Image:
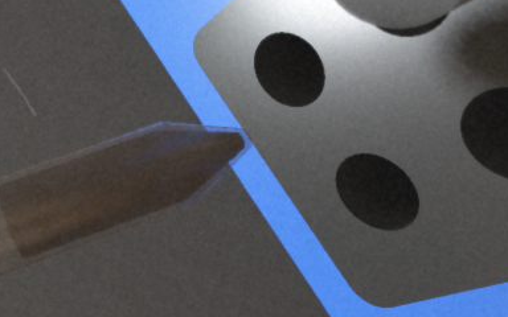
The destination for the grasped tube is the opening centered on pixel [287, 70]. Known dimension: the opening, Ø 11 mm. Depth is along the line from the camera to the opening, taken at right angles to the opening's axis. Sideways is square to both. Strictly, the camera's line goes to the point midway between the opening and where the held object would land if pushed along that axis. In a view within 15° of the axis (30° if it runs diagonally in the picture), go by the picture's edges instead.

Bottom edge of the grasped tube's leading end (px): [250, 148]
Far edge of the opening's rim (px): [260, 84]
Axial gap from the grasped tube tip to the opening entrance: 20 mm
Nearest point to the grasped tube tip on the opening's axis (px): [184, 120]
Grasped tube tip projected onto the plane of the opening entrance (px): [352, 81]

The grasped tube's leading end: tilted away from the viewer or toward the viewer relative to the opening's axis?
Toward

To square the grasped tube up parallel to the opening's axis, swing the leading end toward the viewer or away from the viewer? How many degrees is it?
Away, 17°

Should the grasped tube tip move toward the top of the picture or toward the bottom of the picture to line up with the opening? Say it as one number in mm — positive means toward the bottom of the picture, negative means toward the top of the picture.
-5

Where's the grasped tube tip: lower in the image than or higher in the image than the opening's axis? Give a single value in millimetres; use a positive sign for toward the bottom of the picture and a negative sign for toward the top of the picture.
5

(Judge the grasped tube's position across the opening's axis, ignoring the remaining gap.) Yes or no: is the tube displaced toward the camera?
Yes

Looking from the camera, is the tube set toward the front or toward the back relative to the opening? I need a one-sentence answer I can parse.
It is set toward the front.
